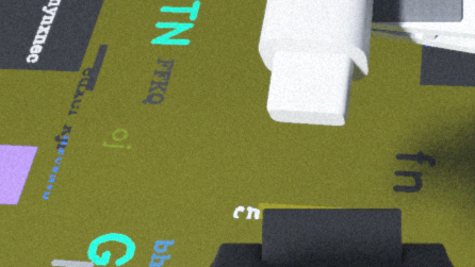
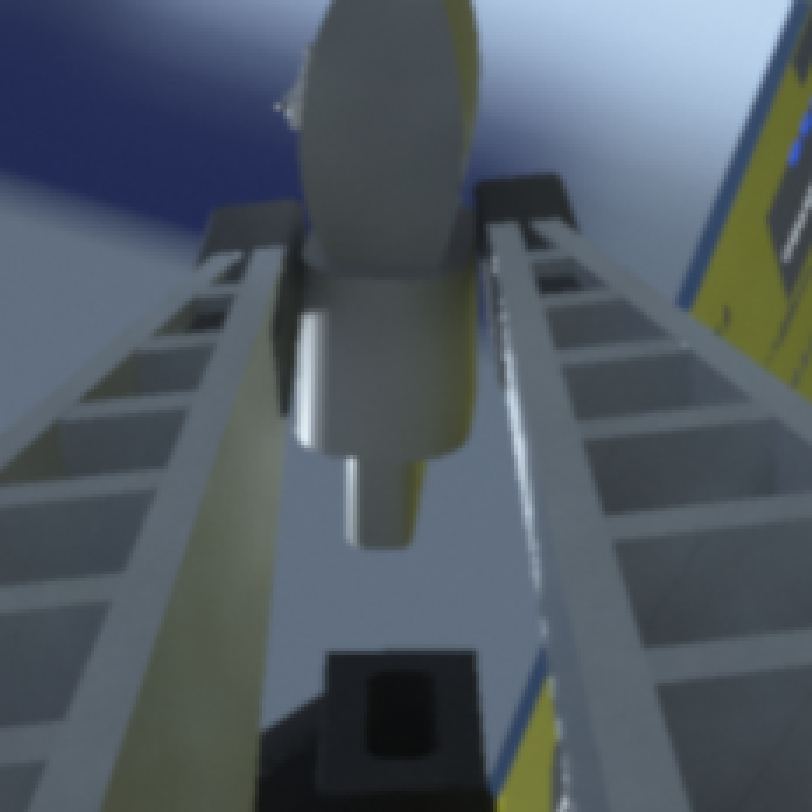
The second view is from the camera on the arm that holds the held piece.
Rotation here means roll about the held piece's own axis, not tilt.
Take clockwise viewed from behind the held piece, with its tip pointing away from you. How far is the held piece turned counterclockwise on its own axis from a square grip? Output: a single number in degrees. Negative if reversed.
-7.6

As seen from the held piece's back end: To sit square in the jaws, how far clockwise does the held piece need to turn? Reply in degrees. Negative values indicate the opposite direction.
-7.6

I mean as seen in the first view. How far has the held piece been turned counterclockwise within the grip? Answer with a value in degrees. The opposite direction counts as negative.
7.6
